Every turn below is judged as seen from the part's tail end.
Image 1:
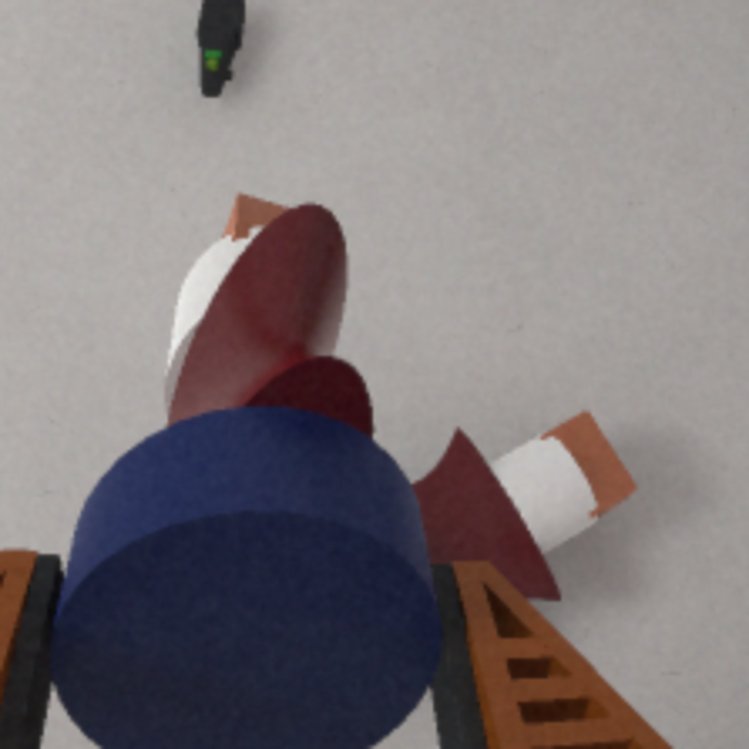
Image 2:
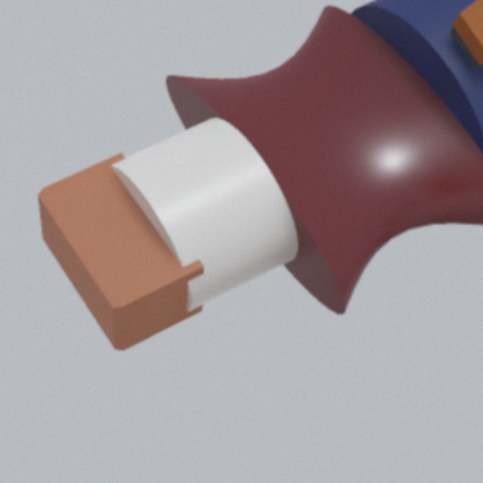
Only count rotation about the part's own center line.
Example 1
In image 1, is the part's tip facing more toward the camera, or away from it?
away
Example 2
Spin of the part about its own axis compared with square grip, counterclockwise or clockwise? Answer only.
clockwise
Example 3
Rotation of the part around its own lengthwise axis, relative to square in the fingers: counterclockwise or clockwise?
clockwise
